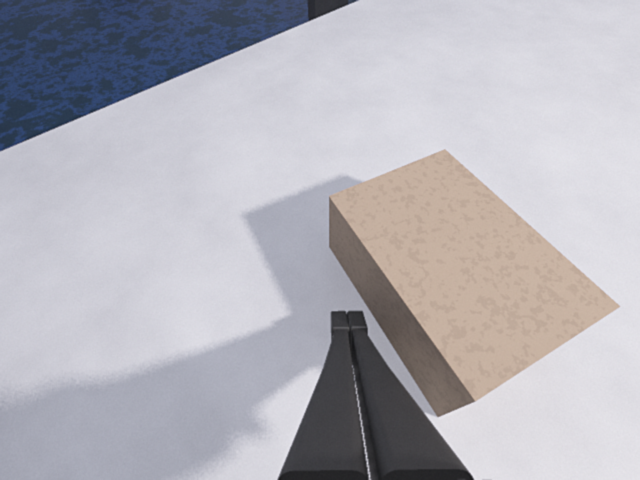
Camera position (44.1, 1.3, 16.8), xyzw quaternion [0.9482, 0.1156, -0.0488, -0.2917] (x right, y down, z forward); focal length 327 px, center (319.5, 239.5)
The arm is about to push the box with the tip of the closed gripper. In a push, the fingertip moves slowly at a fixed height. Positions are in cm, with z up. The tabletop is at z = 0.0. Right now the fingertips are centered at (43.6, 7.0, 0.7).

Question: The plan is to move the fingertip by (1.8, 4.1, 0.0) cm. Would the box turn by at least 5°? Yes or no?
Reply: Yes

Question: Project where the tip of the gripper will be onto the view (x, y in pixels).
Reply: (392, 265)

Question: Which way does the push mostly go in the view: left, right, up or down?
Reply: up

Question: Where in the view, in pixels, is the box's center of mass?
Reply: (441, 270)

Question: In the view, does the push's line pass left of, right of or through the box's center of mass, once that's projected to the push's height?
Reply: Left of it
